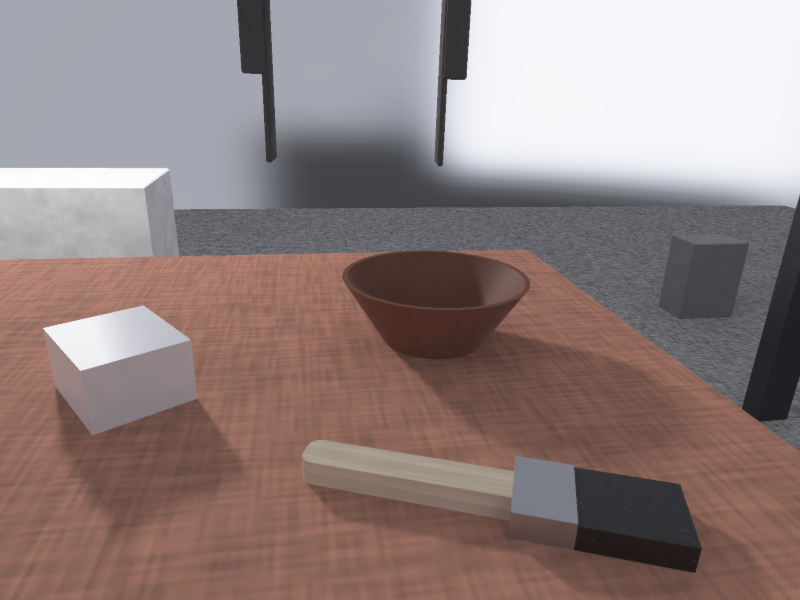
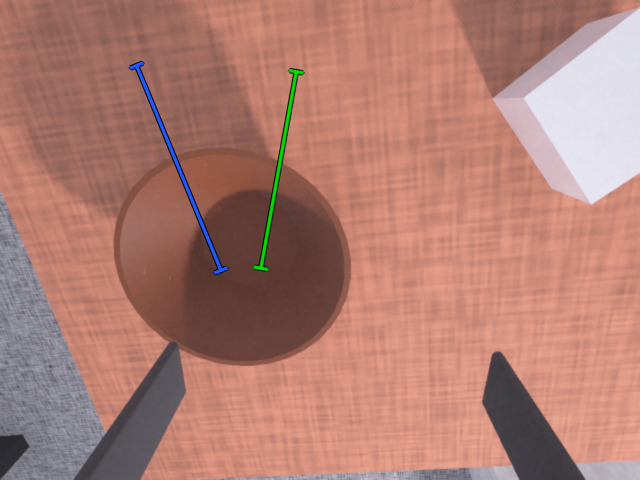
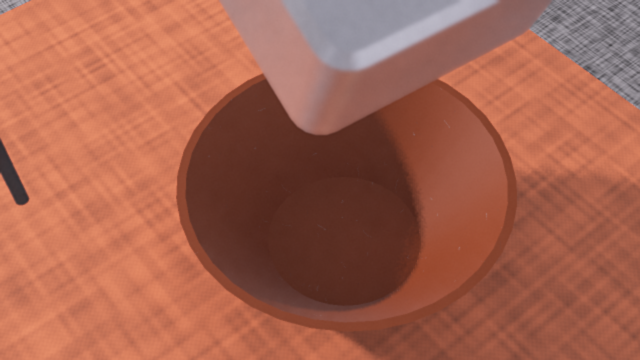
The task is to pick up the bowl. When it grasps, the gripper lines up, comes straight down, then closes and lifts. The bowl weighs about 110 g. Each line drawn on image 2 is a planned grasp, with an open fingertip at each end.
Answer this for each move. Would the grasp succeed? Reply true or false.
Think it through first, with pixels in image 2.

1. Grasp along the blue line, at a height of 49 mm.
Open fingertips: [136, 65] and [220, 270]
Way in: clear.
Between the pads: nothing. They close 2 mm short of it.
Answer: false
